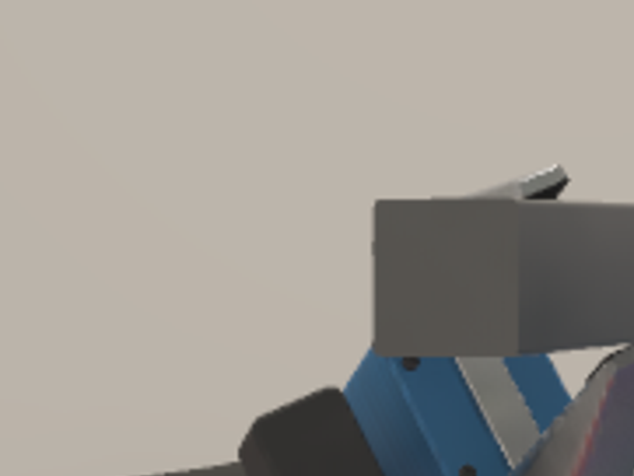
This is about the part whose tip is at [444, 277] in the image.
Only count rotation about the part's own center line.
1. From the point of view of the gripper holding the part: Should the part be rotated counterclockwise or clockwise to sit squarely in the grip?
Clockwise
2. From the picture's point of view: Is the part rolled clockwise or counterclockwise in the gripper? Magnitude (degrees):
Clockwise, 31°
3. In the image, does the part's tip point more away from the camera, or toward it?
Toward
